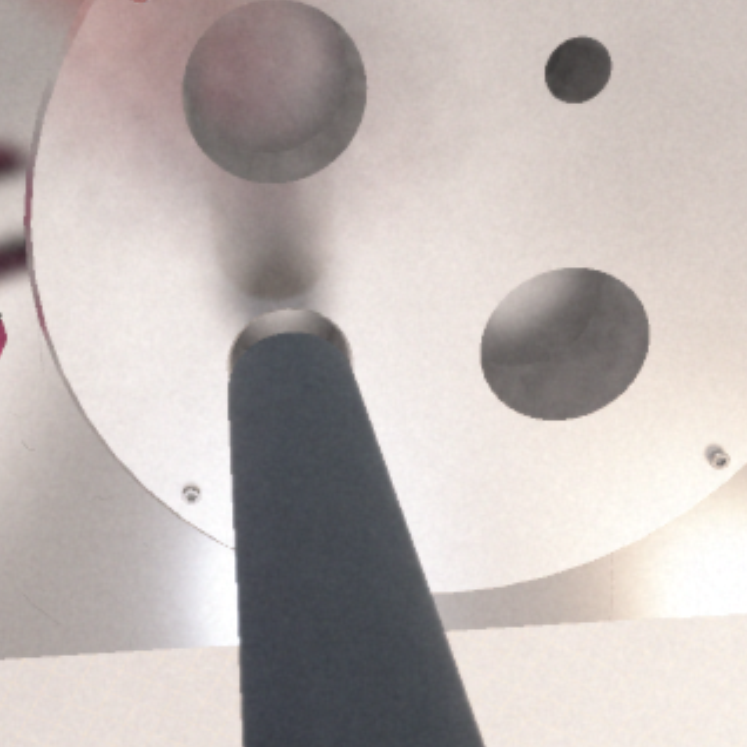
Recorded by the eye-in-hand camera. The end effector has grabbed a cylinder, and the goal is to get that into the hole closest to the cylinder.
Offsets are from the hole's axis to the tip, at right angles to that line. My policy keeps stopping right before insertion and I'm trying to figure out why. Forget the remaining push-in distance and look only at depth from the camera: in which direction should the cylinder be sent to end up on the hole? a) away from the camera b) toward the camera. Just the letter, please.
a

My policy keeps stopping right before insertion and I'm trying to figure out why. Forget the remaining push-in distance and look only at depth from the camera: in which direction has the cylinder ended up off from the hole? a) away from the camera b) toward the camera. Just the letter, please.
b

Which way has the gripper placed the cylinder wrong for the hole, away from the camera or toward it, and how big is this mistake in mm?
Toward the camera, 5.9 mm.
